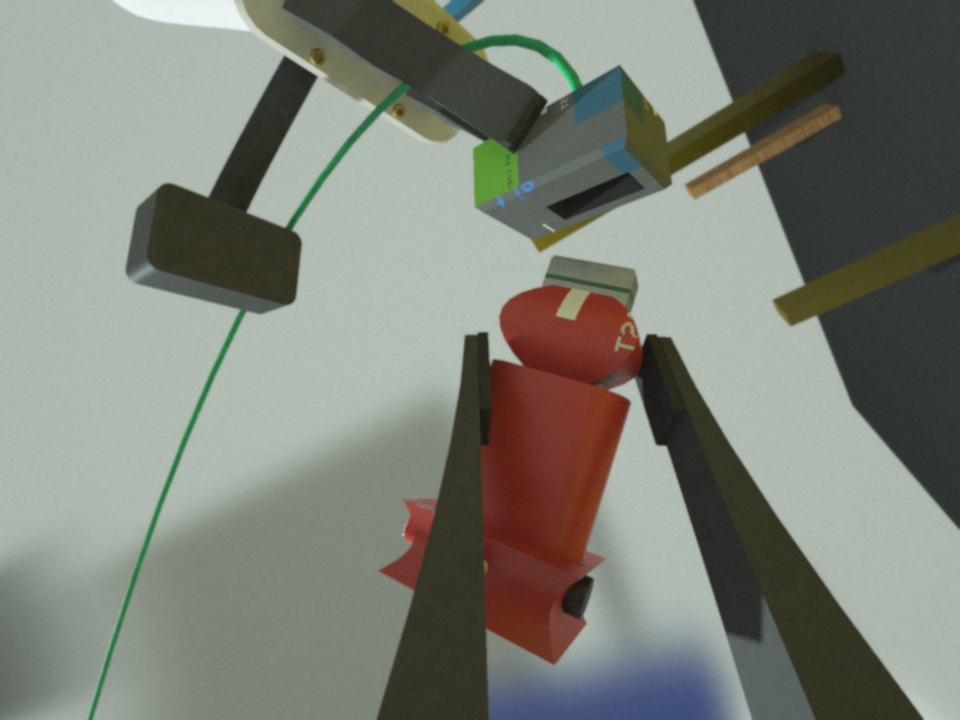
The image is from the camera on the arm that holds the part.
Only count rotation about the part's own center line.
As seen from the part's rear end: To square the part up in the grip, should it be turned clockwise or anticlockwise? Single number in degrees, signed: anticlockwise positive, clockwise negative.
-25.1

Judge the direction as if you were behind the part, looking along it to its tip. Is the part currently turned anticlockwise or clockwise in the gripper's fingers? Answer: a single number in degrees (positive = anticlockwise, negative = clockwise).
25.1

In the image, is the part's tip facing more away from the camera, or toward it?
Away

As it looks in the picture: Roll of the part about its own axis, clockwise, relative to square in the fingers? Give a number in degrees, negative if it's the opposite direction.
-25.1
